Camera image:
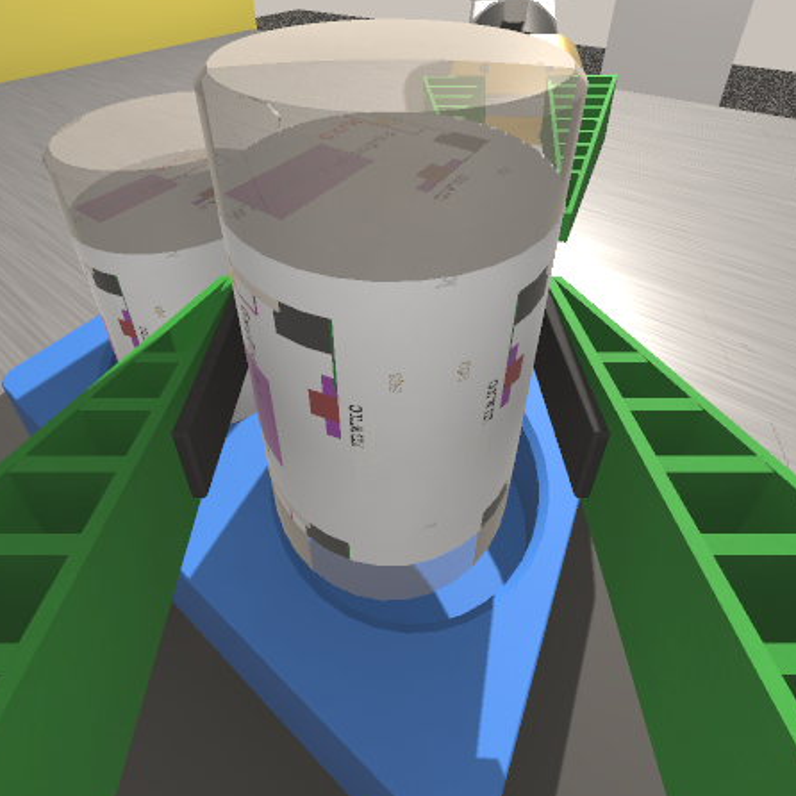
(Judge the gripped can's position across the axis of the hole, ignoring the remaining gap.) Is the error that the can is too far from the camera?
No
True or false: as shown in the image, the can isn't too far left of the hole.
False
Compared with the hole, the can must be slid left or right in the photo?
Right
